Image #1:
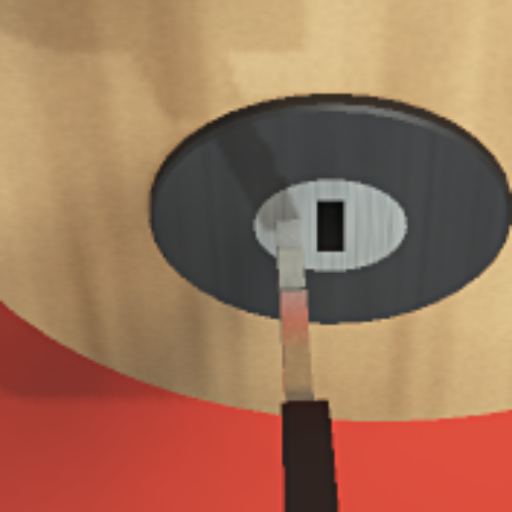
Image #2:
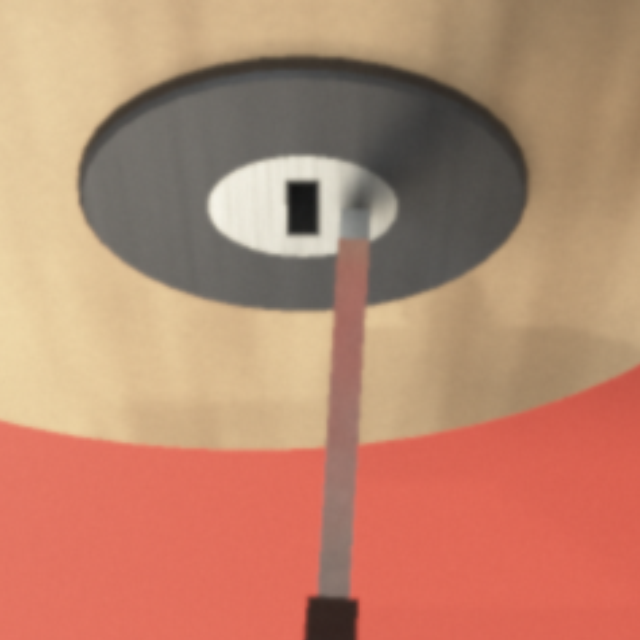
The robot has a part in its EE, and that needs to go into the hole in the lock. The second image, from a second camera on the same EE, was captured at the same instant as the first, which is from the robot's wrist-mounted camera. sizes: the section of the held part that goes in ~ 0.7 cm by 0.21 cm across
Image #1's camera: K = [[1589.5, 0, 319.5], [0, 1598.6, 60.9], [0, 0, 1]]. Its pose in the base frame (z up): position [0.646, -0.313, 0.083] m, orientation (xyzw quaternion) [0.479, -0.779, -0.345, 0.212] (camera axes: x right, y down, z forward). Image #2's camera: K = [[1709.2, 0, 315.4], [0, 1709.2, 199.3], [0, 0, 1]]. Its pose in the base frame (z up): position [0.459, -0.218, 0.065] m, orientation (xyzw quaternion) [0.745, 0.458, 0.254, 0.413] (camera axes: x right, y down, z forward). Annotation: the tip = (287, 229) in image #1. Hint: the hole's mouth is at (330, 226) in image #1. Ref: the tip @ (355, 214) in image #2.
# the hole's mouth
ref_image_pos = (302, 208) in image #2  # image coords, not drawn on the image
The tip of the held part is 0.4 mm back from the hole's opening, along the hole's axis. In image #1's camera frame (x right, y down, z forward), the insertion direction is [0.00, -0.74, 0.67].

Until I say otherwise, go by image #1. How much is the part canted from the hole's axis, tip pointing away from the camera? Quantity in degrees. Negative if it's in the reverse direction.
12
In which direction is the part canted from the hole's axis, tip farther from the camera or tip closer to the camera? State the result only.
farther
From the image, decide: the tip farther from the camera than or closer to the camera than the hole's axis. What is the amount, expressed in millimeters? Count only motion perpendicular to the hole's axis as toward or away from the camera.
0 mm
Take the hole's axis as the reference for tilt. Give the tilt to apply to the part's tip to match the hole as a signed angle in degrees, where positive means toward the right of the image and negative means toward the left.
+3°
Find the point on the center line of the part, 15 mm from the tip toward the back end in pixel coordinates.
(296, 360)
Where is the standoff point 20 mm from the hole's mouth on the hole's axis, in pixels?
(331, 438)
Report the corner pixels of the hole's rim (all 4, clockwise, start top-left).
(316, 200), (344, 200), (343, 251), (316, 251)
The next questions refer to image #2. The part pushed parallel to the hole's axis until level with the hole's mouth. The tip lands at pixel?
(355, 209)
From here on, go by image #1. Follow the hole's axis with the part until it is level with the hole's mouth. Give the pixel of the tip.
(288, 225)
